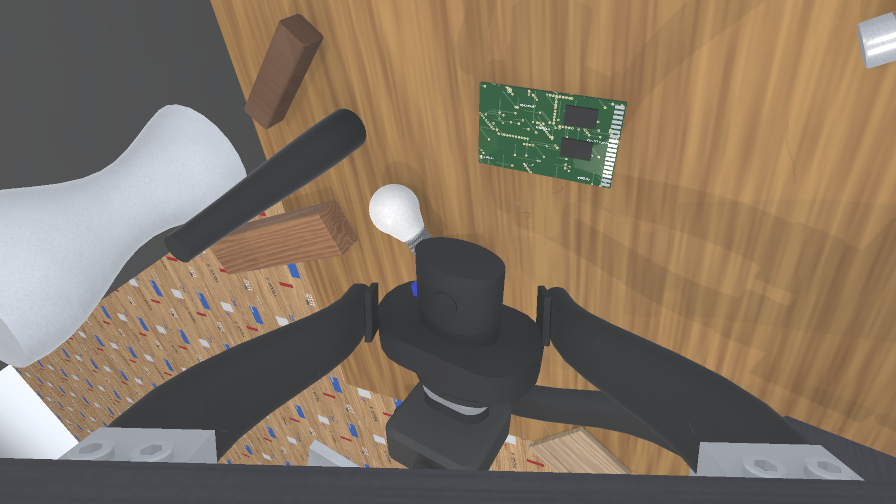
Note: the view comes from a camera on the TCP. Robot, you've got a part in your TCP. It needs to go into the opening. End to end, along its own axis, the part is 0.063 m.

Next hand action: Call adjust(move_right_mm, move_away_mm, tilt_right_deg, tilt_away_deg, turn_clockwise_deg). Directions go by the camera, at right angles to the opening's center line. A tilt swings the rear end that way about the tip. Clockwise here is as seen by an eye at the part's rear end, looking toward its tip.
adjust(0.0, 0.0, 0, 0, 0)

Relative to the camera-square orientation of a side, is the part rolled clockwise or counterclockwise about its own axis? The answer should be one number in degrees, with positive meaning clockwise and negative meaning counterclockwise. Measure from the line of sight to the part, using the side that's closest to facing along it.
+29

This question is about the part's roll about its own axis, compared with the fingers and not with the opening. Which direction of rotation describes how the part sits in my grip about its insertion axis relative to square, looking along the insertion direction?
Clockwise

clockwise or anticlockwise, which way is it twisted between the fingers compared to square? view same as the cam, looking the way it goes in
clockwise
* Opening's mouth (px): (456, 400)
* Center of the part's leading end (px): (456, 392)
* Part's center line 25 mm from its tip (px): (457, 345)
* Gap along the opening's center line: 4.6 mm
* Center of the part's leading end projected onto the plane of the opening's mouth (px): (456, 400)
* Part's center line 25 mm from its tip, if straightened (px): (457, 345)
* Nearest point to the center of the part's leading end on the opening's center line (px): (456, 392)
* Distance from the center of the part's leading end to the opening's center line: 0.0 mm
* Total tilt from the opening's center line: 0°
